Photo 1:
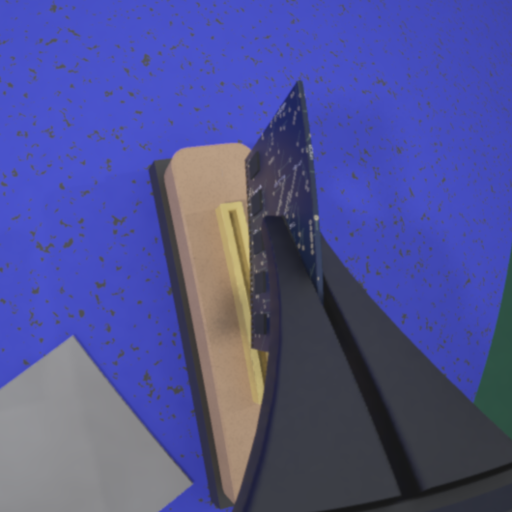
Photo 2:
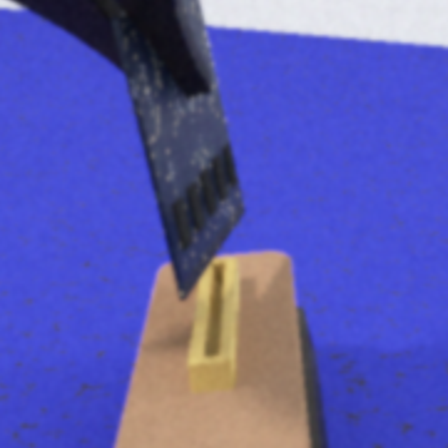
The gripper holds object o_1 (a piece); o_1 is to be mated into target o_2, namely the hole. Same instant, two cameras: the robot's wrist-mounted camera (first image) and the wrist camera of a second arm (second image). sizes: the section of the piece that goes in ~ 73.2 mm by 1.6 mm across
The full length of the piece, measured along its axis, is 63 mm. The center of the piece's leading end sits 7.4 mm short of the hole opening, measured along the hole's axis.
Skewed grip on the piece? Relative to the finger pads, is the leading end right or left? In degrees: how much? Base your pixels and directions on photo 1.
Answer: 1° left
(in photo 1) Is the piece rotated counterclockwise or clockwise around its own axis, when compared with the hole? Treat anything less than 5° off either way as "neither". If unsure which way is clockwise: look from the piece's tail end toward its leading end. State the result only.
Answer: Clockwise
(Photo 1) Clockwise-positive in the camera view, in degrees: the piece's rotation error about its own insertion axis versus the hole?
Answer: 11°
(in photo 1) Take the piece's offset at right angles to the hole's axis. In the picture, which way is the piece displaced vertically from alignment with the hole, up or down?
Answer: Up
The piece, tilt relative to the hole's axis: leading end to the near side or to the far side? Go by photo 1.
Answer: Far side
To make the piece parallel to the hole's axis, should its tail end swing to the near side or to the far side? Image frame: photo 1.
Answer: Far side
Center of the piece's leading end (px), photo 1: [250, 251]
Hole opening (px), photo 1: [252, 302]
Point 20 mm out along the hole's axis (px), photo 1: [273, 298]
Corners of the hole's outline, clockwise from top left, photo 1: [228, 210], [236, 209], [273, 393], [265, 395]
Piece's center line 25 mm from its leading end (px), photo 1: [270, 239]
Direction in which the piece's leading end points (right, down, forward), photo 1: [-0.03, 0.18, 0.98]
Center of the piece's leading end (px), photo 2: [216, 252]
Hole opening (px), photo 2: [214, 303]
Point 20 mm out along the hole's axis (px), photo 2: [205, 222]
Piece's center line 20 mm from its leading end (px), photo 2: [198, 175]
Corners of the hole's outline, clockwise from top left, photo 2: [212, 261], [224, 260], [217, 355], [202, 356]
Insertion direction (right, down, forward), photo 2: [0.09, 0.92, 0.39]
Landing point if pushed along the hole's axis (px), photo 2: [219, 280]
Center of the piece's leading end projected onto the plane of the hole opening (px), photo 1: [244, 254]
